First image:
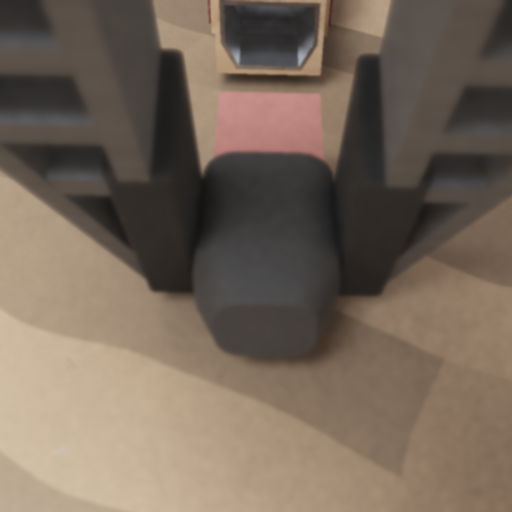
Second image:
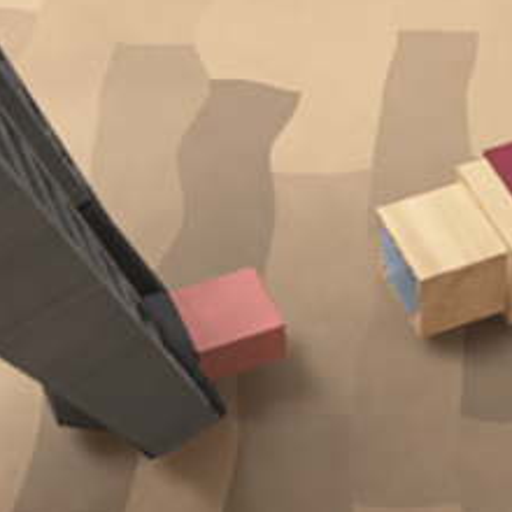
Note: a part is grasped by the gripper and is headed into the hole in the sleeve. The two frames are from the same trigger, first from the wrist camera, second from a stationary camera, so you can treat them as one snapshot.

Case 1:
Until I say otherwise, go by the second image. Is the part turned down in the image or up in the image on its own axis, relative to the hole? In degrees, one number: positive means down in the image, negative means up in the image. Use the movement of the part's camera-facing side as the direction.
0

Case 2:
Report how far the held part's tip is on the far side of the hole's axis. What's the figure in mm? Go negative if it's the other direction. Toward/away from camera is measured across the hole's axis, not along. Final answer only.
-0.2

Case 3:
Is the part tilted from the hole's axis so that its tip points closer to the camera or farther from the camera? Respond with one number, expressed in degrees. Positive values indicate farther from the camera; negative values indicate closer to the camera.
0

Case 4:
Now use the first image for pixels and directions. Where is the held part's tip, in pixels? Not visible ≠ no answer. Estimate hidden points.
[269, 121]

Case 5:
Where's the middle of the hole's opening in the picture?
[269, 36]

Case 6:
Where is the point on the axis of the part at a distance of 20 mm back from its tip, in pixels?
[267, 216]

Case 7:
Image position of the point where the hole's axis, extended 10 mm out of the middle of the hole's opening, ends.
[268, 70]

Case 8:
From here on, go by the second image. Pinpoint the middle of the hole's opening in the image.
[398, 273]

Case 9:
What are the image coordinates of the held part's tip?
[271, 316]

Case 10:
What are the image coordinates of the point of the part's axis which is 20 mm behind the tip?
[156, 353]

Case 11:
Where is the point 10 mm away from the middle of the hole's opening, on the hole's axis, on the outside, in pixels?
[344, 291]

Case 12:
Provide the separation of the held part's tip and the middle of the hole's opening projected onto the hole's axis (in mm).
23.2

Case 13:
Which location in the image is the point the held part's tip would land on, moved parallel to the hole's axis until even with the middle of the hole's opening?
[399, 274]

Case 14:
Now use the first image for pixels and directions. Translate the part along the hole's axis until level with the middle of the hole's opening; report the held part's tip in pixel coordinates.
[271, 36]
